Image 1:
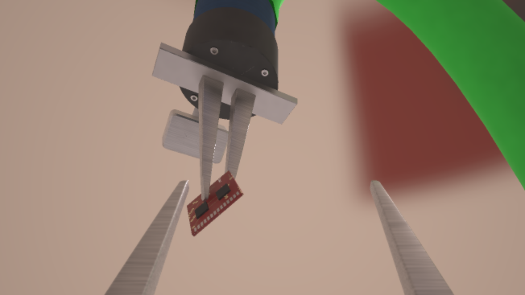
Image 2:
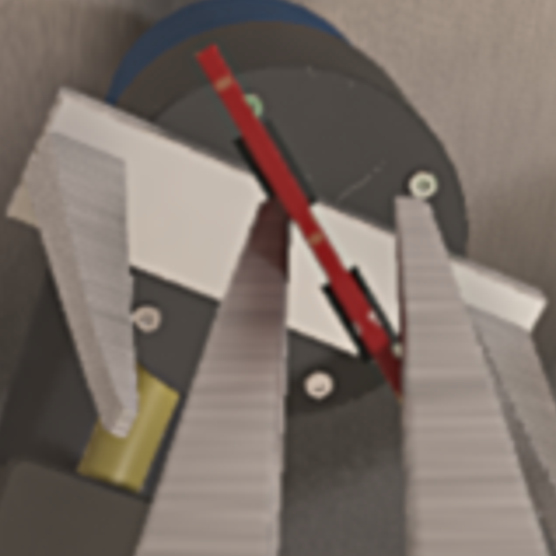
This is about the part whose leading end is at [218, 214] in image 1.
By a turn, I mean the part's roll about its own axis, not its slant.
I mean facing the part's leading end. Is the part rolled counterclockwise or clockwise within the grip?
clockwise

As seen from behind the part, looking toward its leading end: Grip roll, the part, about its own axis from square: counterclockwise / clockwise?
counterclockwise

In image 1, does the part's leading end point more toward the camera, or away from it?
toward

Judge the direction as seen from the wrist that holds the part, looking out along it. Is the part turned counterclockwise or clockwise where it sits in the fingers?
counterclockwise
